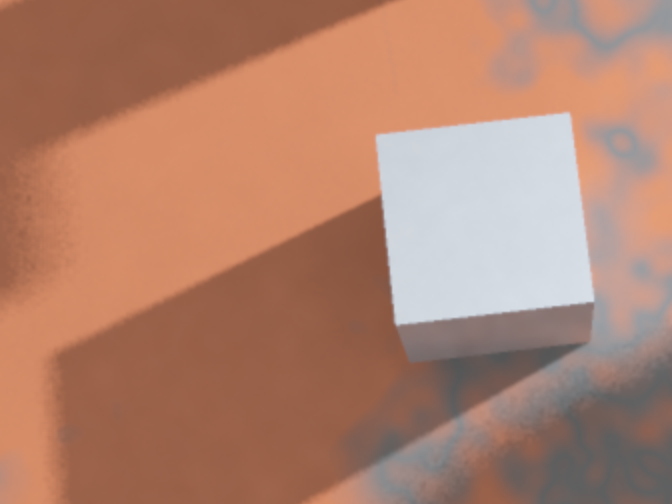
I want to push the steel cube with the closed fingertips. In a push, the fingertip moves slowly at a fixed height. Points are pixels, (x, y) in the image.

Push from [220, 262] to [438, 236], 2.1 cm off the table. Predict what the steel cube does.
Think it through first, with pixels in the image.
In the image, it goes mostly right.
The center of mass is at [487, 242]. Projected to the push's height, it's at [485, 229].
The push's line passes through the center of mass.
Pushing right, through the center of mass, slides it with almost no turn.
Answer: It slides along with almost no turn.
